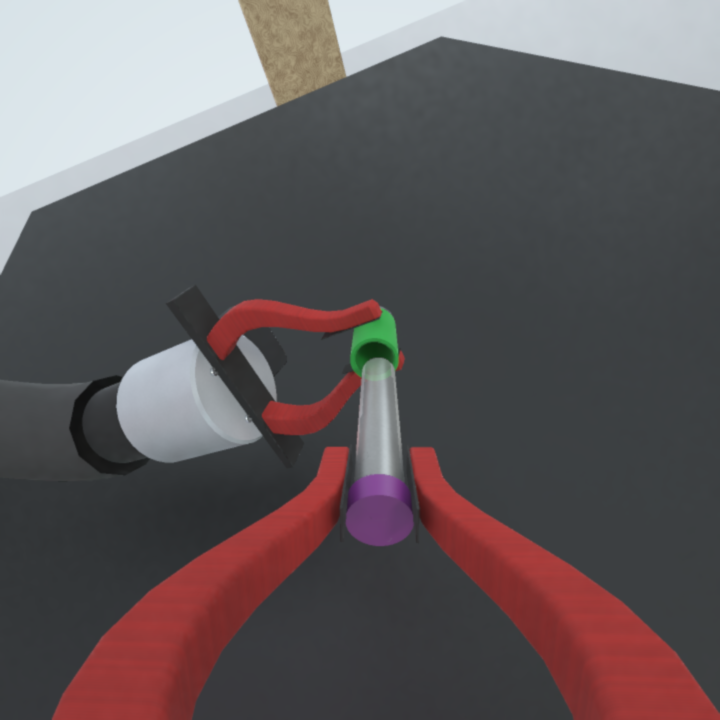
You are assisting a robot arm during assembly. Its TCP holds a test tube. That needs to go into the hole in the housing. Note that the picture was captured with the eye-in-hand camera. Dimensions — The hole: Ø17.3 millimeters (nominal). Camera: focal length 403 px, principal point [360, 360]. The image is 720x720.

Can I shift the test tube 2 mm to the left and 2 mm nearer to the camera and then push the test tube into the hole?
Not yet. Tilt the test tube's rear end 3° further from the camera, pivoting on its tip. Then make that move, and push it straight in.
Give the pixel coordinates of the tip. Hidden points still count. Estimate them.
[378, 371]
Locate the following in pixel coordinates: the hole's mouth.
[374, 360]
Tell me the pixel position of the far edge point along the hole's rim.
[374, 376]
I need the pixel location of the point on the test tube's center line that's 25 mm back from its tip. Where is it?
[378, 400]
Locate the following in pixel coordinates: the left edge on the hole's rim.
[355, 360]
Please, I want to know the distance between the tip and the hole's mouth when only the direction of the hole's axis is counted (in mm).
7
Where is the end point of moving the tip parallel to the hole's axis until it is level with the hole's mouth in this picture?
[378, 364]
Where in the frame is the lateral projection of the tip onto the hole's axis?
[374, 367]
